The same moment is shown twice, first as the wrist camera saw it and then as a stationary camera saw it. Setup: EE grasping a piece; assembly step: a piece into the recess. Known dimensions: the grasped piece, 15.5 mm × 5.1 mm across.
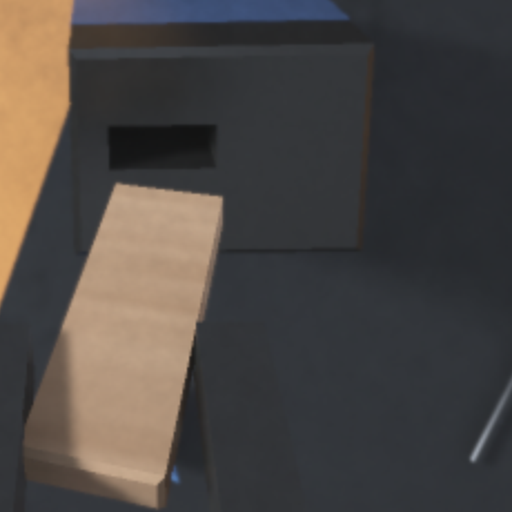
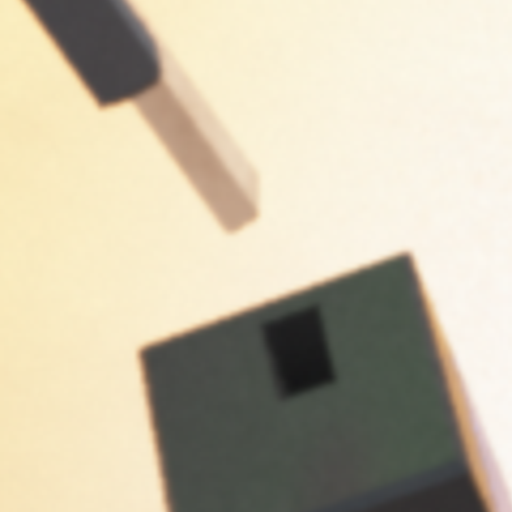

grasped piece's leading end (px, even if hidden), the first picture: (169, 200)
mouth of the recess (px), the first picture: (162, 147)
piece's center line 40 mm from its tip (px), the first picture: (101, 441)
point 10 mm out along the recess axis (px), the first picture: (166, 171)
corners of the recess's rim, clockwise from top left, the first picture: (108, 126), (217, 124), (216, 168), (108, 169)
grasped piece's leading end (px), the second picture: (246, 209)
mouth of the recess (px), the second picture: (298, 352)
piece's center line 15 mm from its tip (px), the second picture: (178, 113)
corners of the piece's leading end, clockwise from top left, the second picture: (234, 199), (258, 183), (258, 219), (234, 235)
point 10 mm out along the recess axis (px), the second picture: (272, 291)
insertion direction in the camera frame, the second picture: [0.33, 0.78, 0.53]
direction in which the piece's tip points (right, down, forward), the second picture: [0.56, 0.78, 0.26]
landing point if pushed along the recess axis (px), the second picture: (305, 348)
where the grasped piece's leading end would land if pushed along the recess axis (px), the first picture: (160, 142)
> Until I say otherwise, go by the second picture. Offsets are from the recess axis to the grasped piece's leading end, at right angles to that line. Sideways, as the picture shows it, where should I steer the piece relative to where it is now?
Further left
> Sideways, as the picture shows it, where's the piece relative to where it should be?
Too far right
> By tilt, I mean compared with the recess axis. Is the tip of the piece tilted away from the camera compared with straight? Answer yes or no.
no
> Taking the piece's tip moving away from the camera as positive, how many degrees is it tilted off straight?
-16°
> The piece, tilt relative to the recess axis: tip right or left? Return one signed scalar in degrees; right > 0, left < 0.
12
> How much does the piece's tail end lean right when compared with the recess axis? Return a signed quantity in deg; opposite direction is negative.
-12
